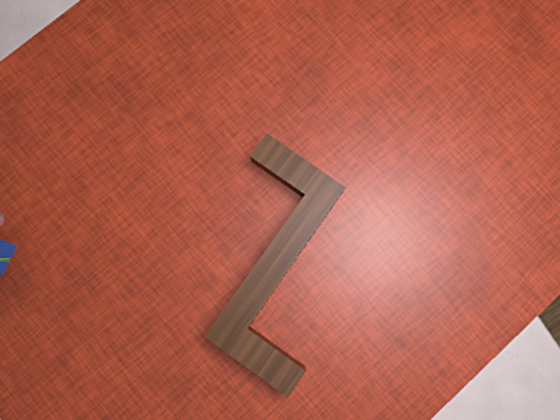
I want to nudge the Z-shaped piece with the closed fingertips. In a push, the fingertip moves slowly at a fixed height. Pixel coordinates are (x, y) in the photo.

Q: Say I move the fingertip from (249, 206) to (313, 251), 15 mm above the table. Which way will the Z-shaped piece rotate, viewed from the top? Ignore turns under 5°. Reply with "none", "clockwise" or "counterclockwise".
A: clockwise
